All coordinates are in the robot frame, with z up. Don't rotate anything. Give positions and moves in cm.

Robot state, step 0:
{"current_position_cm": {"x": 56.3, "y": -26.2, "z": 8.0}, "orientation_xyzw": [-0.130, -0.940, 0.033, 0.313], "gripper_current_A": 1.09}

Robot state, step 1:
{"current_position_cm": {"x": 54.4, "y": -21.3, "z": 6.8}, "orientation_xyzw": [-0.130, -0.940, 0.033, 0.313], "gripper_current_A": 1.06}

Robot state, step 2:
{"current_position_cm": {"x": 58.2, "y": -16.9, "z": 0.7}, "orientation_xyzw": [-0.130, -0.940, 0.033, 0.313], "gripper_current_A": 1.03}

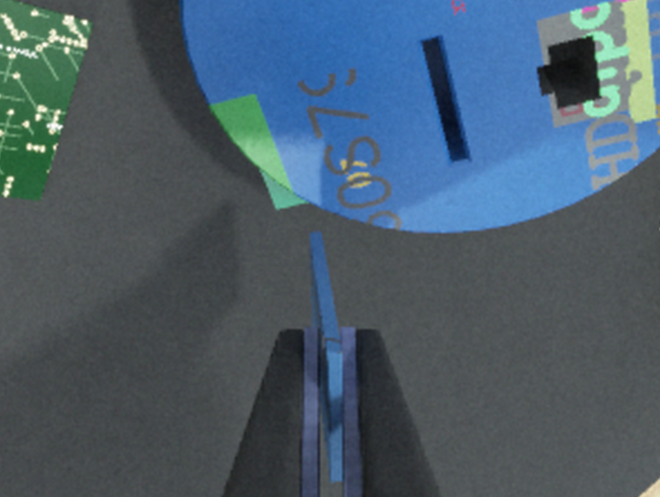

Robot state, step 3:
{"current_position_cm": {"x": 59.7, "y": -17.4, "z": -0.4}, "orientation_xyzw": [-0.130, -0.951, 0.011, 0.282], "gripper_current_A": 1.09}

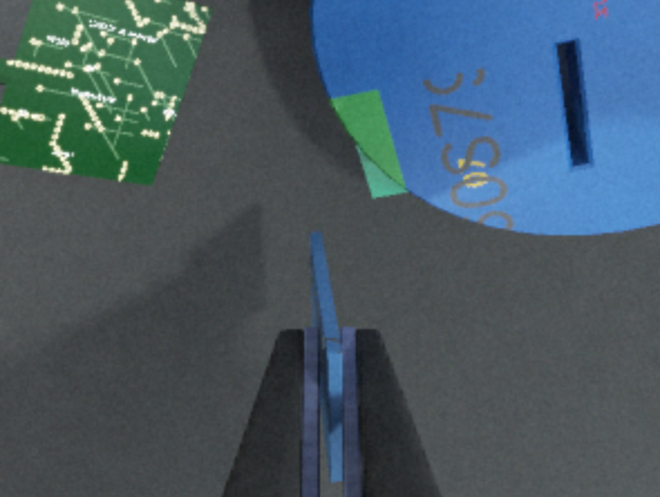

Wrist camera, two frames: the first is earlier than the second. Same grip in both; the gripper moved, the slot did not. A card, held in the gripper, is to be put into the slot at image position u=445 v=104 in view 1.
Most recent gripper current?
1.09 A
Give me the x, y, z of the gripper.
{"x": 59.7, "y": -17.4, "z": -0.4}
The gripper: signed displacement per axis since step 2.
{"x": 1.5, "y": -0.5, "z": -1.1}
